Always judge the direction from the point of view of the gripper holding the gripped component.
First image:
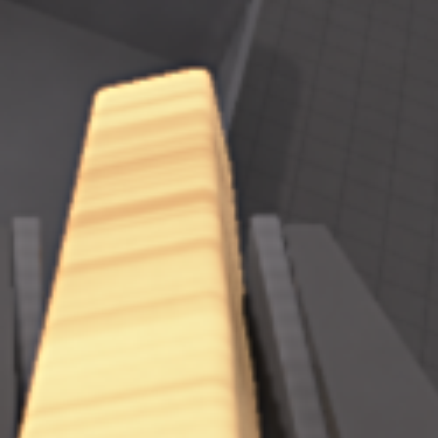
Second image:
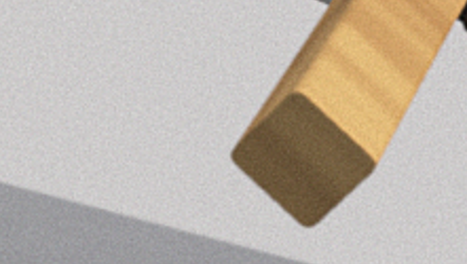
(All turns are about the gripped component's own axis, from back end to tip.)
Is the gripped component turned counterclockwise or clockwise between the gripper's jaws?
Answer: Counterclockwise

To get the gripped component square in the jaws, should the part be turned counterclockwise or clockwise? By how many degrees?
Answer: Clockwise, 14 degrees

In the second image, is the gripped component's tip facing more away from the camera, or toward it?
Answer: Toward
